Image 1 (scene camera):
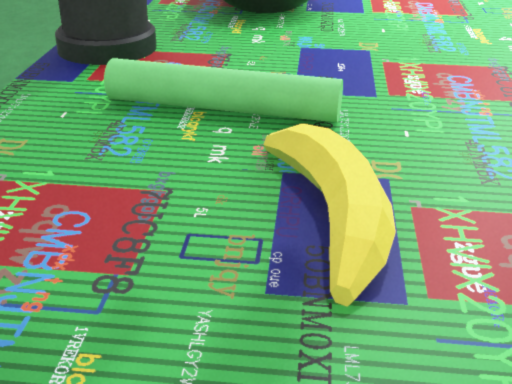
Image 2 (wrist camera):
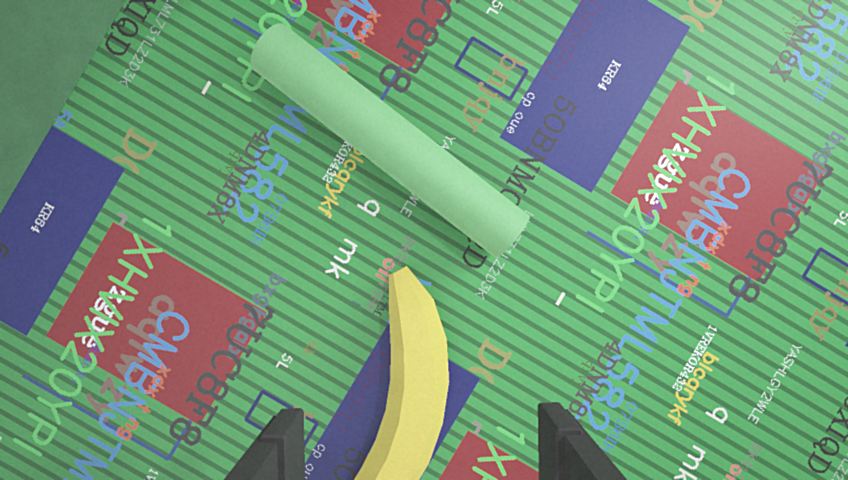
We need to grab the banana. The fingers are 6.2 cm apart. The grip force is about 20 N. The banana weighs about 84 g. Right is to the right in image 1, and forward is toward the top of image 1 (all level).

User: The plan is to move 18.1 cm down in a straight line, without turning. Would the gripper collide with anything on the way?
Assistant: Yes
